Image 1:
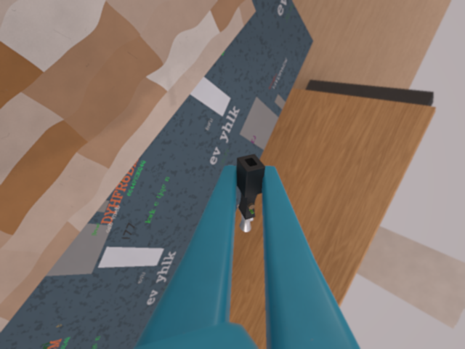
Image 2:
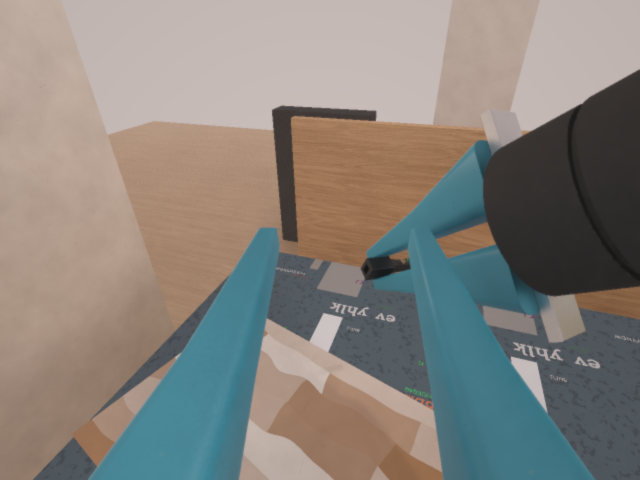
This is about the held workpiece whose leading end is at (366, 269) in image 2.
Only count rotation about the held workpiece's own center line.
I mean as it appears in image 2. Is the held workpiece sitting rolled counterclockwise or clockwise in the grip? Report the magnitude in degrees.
counterclockwise, 26°

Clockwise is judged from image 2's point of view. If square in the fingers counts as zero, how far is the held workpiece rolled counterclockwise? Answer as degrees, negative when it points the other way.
26

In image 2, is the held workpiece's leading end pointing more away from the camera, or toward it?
toward

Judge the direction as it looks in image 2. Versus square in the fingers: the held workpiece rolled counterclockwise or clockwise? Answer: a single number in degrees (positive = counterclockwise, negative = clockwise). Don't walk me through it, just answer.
26
